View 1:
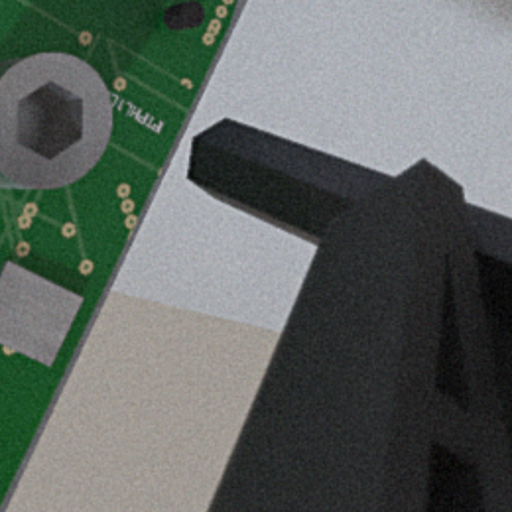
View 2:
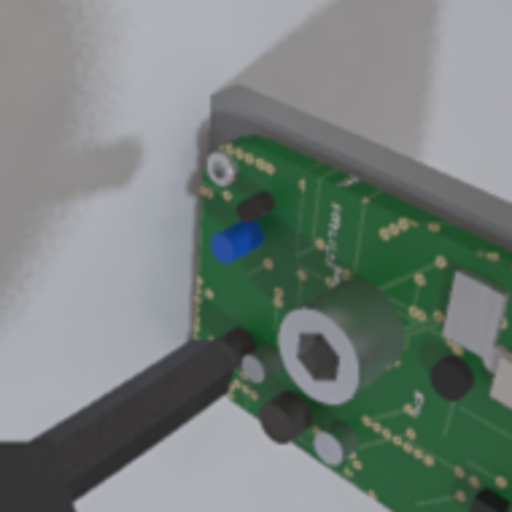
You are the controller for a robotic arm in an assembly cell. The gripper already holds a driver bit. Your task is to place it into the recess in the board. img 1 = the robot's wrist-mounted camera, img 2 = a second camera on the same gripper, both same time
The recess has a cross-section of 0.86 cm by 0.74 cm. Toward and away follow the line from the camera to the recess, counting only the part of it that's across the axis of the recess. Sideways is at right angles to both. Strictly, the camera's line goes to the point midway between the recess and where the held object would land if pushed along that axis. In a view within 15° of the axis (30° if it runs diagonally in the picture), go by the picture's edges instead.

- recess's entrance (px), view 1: (50, 120)
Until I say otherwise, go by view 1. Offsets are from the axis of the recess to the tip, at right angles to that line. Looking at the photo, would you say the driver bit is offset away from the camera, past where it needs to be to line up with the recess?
Yes
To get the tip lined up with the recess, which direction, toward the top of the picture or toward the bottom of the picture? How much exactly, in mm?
up, 4.5 mm
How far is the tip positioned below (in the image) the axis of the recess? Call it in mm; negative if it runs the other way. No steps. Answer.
+4.5
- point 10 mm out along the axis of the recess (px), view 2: (269, 389)
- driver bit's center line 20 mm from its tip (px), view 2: (103, 437)
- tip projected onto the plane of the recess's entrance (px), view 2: (323, 295)
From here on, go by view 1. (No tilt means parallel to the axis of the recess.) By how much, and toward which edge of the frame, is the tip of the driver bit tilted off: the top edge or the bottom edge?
12° toward the top edge
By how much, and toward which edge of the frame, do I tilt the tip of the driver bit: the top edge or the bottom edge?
12° toward the bottom edge
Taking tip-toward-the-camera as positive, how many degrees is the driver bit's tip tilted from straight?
2 degrees
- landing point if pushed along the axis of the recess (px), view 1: (128, 158)
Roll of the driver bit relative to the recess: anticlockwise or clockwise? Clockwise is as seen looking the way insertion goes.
clockwise
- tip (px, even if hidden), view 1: (217, 156)
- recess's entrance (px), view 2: (317, 357)
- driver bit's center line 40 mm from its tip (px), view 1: (481, 264)
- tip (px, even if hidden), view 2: (211, 364)
